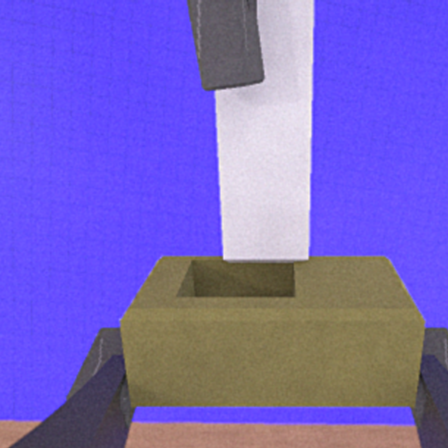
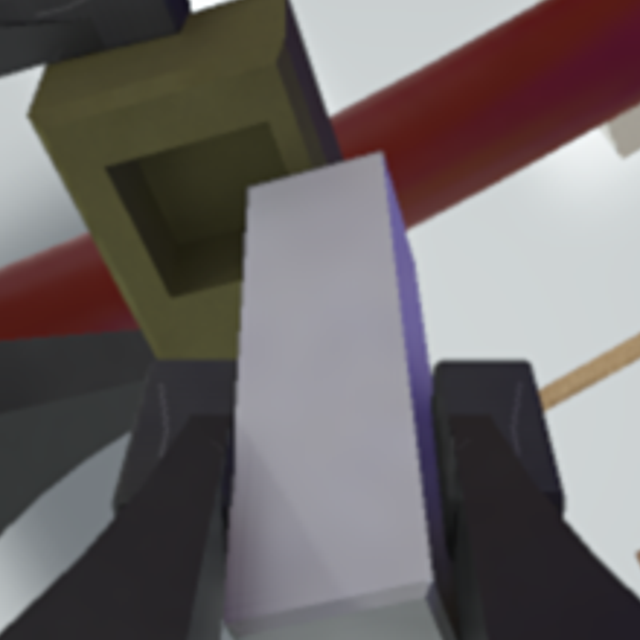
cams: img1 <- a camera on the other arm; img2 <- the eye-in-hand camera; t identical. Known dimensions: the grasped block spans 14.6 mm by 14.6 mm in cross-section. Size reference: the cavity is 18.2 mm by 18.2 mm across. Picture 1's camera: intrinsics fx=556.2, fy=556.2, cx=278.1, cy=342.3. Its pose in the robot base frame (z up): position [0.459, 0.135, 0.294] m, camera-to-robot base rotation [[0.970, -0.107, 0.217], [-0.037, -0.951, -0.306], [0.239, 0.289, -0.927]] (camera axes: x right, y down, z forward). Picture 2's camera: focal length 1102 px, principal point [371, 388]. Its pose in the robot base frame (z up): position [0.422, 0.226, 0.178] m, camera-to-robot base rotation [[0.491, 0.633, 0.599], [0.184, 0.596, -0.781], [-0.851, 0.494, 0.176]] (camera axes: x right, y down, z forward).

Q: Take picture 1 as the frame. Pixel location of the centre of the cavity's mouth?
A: [239, 277]
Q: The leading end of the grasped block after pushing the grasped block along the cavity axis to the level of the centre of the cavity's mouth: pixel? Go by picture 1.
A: [266, 254]
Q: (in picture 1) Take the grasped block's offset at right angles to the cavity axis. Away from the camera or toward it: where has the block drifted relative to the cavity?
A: Away from it
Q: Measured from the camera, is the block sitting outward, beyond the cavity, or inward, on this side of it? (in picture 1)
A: Outward
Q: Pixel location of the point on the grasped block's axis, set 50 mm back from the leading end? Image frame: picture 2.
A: [352, 582]
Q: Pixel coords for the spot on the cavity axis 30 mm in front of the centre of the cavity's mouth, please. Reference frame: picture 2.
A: [199, 398]
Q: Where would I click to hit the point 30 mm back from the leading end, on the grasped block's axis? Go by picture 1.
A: [264, 69]
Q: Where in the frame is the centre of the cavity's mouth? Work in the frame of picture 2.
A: [216, 215]
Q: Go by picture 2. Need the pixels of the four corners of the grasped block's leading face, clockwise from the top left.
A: [258, 188], [376, 156], [406, 254], [296, 283]
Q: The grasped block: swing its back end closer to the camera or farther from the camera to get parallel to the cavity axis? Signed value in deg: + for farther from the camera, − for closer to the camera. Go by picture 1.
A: 0
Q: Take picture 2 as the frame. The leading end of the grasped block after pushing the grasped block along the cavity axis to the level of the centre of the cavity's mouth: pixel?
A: [334, 218]
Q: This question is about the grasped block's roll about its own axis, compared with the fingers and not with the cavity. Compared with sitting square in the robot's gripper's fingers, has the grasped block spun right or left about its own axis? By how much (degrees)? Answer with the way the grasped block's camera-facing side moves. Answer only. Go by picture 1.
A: right, 16°
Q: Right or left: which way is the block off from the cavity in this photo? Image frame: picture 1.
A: It's off to the right.
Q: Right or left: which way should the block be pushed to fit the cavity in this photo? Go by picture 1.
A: It should be pushed to the left.
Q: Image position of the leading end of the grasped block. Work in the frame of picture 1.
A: [266, 250]
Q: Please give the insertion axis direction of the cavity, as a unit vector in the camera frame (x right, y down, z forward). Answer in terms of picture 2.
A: [-0.05, -0.66, 0.75]
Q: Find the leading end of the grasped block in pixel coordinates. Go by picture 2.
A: [334, 222]
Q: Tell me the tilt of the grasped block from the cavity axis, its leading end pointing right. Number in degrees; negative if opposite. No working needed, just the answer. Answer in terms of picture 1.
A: 0
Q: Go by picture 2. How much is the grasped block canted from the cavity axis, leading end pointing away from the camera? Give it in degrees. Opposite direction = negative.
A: 0
